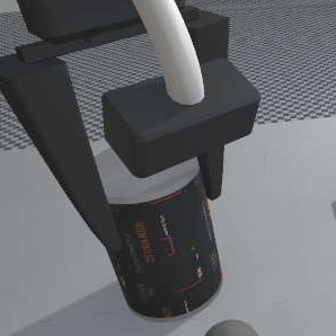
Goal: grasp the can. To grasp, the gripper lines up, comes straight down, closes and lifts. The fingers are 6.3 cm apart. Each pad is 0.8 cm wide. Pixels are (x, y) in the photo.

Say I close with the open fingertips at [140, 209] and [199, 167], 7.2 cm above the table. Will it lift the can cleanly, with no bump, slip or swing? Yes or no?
No
